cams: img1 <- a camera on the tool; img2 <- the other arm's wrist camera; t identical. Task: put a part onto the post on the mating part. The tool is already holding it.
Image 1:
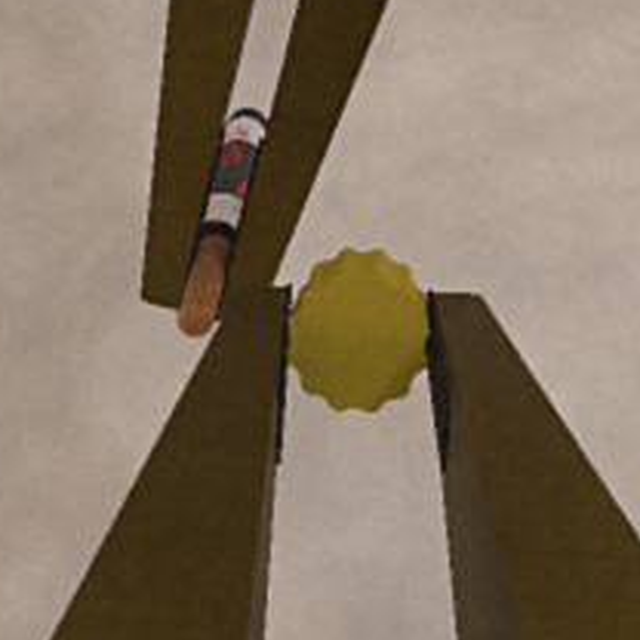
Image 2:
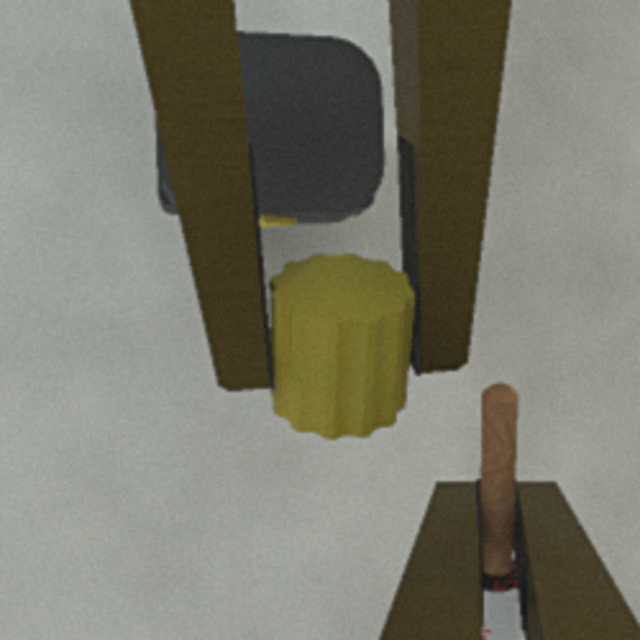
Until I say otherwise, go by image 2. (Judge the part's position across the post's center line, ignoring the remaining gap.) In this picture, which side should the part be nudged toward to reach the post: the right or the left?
It should be nudged toward the right.
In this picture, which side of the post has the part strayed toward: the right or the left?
It has strayed toward the left.
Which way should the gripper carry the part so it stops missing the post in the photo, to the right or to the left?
It should carry it to the right.
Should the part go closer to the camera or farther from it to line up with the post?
Farther
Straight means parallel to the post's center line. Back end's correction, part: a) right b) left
b
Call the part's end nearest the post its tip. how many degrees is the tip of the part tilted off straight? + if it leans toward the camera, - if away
-8°
